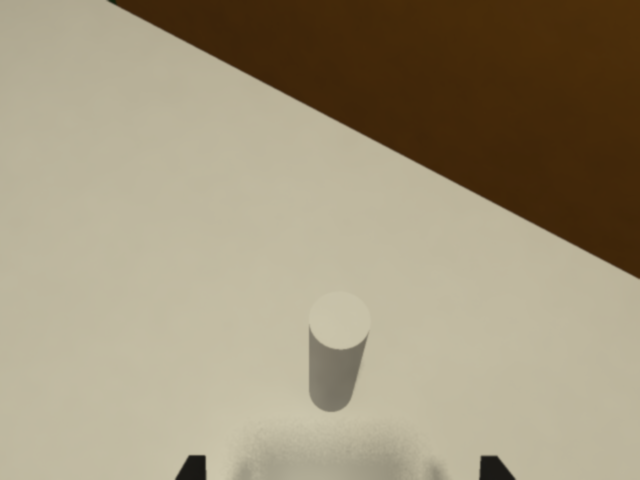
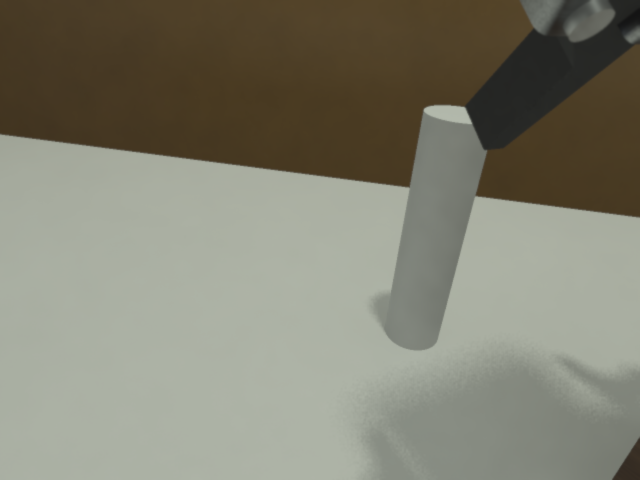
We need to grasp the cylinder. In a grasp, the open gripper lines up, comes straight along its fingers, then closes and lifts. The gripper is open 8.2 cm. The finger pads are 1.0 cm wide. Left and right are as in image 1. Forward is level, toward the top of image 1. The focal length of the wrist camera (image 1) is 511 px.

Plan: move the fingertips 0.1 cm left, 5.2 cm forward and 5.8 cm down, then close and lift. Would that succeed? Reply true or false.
true

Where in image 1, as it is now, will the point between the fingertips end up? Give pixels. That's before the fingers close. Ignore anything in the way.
[330, 363]

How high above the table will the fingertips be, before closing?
5.2 cm

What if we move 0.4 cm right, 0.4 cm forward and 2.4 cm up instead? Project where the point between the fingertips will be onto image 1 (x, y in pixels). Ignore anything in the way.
[363, 440]
